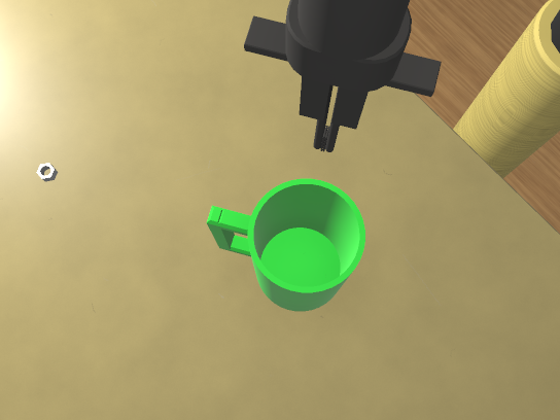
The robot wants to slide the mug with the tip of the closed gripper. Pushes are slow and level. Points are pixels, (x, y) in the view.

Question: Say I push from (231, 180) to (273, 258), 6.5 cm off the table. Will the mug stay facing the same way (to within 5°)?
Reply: No.
